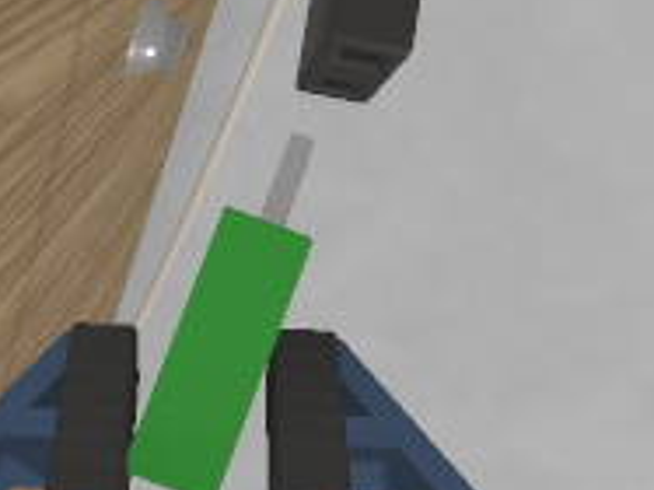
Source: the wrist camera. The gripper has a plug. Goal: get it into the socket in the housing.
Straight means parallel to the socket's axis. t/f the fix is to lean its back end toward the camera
false

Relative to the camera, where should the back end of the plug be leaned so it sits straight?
Away from the camera

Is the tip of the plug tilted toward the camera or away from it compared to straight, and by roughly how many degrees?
Away from the camera, 3°

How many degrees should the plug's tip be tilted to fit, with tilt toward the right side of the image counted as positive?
-11°

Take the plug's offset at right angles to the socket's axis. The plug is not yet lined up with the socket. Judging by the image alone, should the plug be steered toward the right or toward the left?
Toward the right

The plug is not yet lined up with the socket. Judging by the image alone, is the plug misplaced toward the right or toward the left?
Toward the left

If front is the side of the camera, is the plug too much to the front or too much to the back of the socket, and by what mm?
Too much to the back, 17 mm.
